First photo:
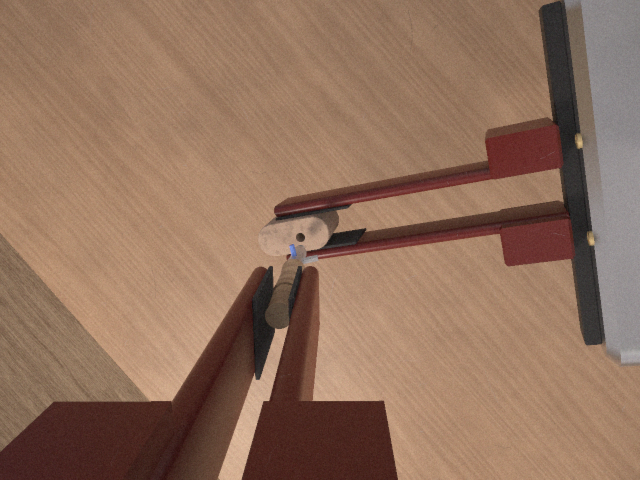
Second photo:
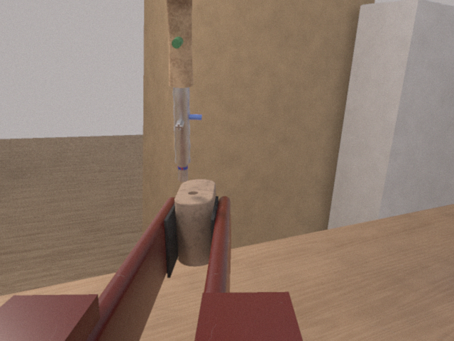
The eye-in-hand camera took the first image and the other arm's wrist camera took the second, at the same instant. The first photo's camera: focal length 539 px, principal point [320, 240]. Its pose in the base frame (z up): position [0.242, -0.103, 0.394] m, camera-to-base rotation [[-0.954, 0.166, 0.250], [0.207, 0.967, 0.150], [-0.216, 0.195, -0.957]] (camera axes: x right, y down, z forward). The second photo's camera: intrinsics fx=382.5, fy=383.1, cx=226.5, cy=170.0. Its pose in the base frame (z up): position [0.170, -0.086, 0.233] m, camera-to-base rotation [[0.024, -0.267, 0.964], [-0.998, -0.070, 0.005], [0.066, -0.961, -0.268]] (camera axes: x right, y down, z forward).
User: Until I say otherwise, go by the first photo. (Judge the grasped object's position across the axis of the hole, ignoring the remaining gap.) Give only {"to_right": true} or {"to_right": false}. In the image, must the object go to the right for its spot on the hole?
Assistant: {"to_right": false}
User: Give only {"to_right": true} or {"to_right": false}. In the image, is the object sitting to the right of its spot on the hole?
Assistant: {"to_right": true}
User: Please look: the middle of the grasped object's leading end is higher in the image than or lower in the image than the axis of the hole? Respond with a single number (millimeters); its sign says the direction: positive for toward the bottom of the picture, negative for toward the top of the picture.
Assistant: +3.2
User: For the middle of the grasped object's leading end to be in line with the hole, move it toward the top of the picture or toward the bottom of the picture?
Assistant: Up
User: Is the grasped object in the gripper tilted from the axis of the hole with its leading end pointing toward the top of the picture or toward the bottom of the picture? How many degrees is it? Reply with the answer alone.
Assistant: Down, 6.0°
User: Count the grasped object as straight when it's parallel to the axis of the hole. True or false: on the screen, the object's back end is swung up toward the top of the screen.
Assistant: True
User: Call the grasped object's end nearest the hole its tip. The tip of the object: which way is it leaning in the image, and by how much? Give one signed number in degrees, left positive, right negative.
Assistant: 9.9°
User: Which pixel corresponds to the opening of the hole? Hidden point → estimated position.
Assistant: [300, 237]
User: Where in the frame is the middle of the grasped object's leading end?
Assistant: [300, 249]
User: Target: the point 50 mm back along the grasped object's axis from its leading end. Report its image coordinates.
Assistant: [289, 282]
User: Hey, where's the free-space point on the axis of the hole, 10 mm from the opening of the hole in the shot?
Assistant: [294, 244]
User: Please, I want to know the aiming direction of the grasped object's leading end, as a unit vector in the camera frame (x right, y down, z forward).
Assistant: [0.03, -0.19, 0.98]
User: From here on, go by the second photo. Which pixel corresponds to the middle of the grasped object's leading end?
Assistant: [183, 179]
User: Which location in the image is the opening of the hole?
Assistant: [193, 193]
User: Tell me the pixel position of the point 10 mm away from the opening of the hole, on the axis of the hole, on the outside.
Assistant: [191, 166]
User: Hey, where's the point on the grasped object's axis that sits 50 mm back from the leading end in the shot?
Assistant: [180, 35]
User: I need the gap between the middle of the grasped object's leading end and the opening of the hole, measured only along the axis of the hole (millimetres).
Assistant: 5.3 mm
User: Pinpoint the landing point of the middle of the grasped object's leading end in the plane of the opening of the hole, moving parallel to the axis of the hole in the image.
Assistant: [183, 193]
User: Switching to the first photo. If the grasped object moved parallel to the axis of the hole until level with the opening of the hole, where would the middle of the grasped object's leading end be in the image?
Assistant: [303, 245]
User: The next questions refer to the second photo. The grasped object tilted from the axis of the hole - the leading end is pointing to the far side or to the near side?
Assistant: Far side
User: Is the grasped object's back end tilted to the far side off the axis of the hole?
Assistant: No
